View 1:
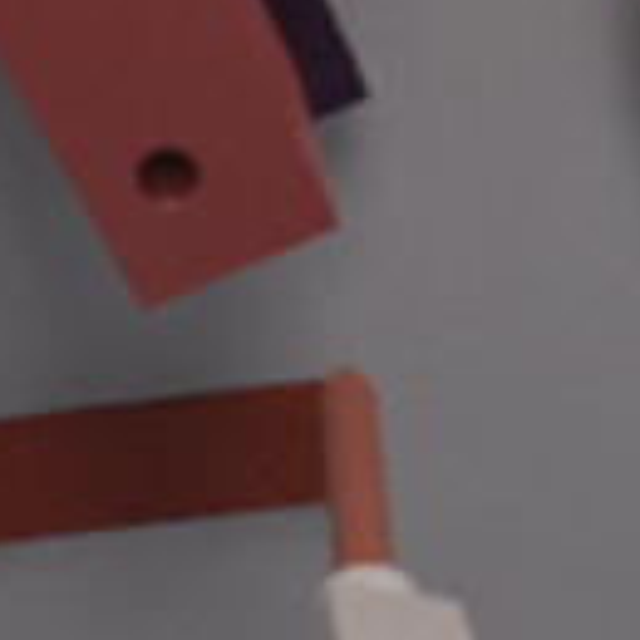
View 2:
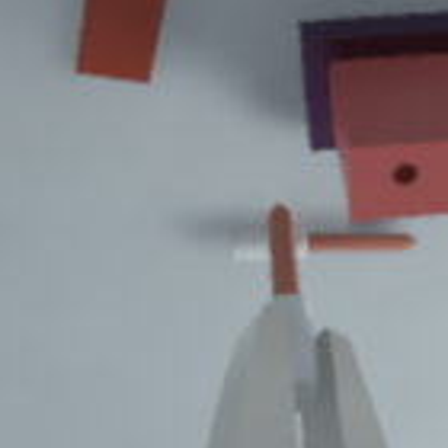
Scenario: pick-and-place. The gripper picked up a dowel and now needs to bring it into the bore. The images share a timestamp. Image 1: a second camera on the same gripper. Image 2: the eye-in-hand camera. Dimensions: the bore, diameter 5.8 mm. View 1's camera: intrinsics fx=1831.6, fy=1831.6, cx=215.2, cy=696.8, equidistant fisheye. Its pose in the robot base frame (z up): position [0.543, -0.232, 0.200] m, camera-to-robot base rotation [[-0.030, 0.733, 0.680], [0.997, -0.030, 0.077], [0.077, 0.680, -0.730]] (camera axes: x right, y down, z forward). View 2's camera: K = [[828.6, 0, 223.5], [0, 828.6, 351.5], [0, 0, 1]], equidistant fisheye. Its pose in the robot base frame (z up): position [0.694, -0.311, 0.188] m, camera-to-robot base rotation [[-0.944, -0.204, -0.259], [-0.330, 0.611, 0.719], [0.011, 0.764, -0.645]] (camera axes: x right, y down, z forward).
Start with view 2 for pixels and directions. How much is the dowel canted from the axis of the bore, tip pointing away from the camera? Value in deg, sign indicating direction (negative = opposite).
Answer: +5
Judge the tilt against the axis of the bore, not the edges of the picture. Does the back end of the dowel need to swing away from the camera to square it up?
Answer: Yes
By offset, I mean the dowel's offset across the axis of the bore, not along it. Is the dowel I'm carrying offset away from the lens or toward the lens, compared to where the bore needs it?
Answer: It's offset away from the lens.
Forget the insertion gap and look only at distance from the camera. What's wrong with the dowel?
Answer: Too far from the camera.
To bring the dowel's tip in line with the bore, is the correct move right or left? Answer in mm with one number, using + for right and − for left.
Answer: +29
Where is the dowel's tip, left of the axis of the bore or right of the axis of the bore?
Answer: left
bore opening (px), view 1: (168, 177)
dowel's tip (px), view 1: (345, 377)
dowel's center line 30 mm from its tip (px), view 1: (364, 575)
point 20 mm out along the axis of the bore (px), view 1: (181, 284)
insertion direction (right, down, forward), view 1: [-0.08, -0.68, 0.73]
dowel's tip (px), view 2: (278, 208)
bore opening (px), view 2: (404, 175)
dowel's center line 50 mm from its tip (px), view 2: (292, 373)
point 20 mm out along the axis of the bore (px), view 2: (421, 236)
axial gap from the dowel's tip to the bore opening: 0 mm
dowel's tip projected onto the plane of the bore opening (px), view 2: (278, 207)
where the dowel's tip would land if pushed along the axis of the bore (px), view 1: (345, 376)
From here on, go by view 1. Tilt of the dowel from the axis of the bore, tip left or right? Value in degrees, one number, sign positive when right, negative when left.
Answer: +5
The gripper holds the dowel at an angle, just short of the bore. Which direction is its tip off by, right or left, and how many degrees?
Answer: Right, 5 degrees
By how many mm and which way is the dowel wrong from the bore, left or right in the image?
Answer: 13 mm right
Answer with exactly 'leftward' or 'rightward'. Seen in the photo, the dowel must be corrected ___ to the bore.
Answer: leftward
